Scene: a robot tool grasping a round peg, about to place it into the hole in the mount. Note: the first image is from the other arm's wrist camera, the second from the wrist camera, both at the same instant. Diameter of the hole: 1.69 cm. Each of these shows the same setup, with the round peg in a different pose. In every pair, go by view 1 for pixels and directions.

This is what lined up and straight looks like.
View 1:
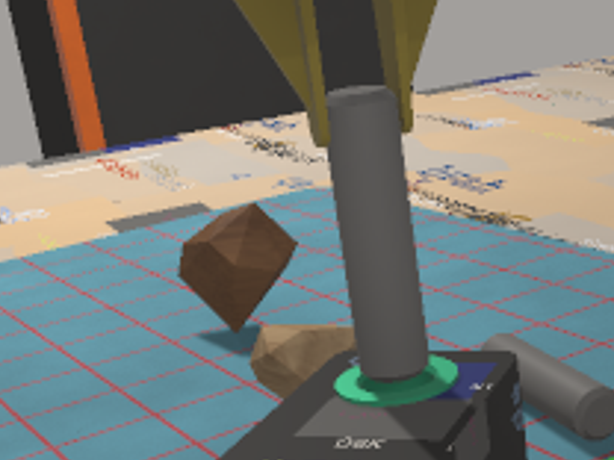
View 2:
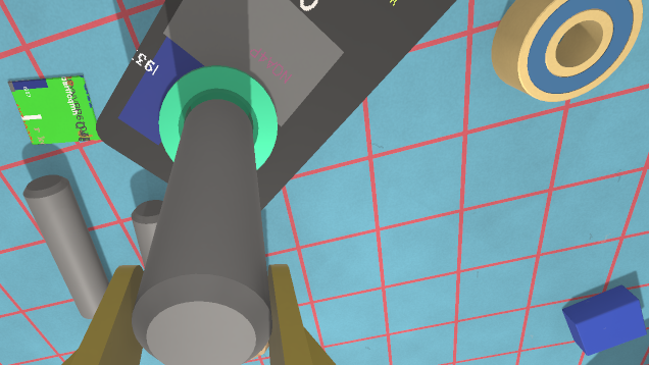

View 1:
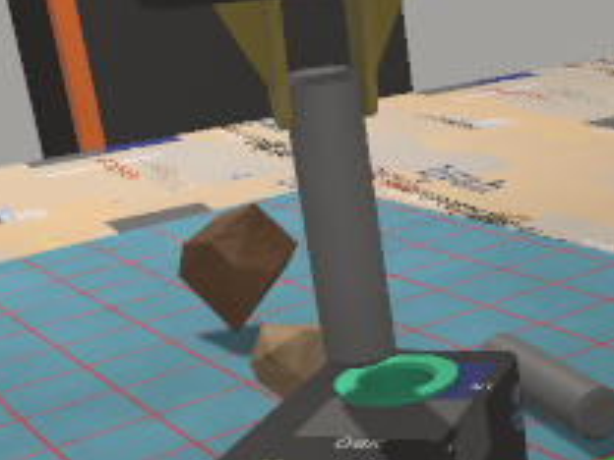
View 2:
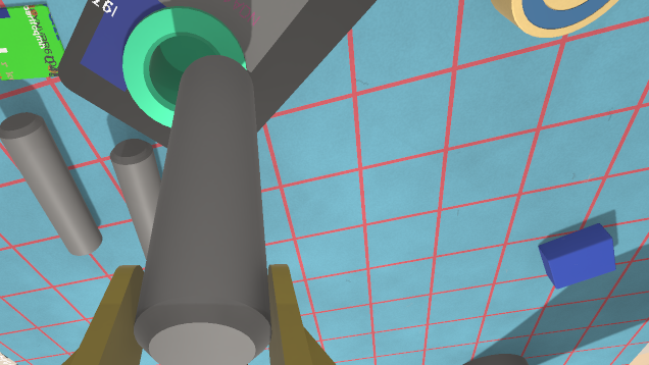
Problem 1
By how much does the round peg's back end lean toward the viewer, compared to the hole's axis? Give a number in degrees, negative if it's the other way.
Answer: 0
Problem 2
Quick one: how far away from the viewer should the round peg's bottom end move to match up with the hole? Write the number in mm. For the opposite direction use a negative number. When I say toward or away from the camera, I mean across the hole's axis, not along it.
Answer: +2
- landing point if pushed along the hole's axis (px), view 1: (365, 384)
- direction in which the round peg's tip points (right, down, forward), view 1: [0.10, 0.94, 0.34]
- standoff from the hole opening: 6 mm
